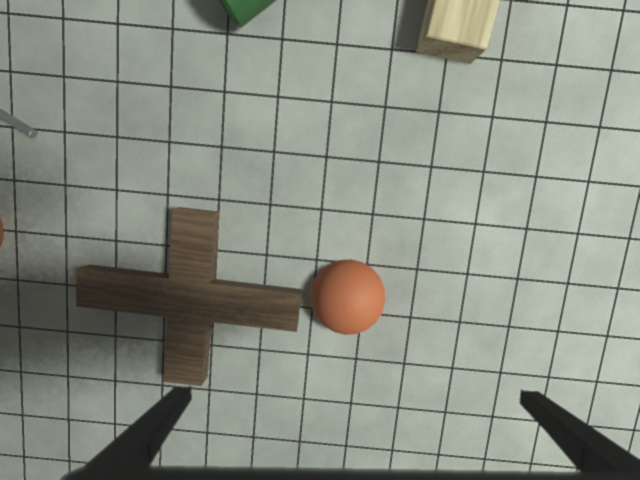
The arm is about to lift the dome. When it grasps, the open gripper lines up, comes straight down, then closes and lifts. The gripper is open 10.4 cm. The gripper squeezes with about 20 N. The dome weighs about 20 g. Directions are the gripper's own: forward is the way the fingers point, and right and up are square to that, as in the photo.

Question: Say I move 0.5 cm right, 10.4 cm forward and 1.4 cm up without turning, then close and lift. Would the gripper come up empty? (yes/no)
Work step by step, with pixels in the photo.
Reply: Open fingertips: (265, 273) and (429, 274)
Their height above the table: 1.0 cm
Way in: clear.
The fingers overlap it by 1.0 cm from their tips.
They meet a corner or a slope.
That's too steep for friction to hold.
Answer: yes

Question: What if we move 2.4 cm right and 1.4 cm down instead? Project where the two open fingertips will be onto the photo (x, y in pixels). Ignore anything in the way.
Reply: (266, 433) and (590, 437)

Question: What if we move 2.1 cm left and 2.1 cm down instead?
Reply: (131, 449) and (448, 454)

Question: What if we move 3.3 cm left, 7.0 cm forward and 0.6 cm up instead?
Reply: (183, 302) and (377, 304)

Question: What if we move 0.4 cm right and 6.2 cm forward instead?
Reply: (248, 318) and (452, 320)
